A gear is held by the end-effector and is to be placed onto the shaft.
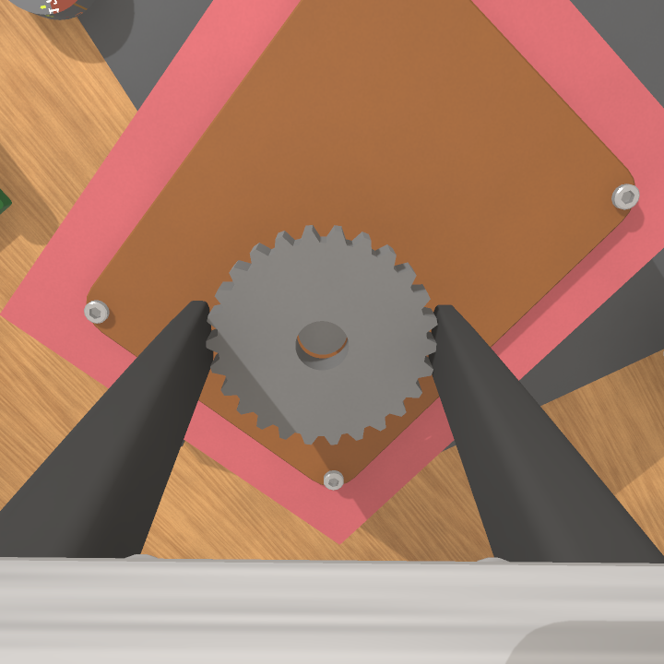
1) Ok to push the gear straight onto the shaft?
Yes. It's lined up and straight, so slide it straight on.
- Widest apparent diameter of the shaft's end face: 49 px
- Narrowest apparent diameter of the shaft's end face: 45 px
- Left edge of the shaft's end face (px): (298, 331)
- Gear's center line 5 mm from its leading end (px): (322, 342)
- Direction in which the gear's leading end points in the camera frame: [0.00, -0.35, 0.93]
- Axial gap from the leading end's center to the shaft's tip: 1.9 mm
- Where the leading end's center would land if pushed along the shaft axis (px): (322, 332)
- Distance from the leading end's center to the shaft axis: 0.1 mm
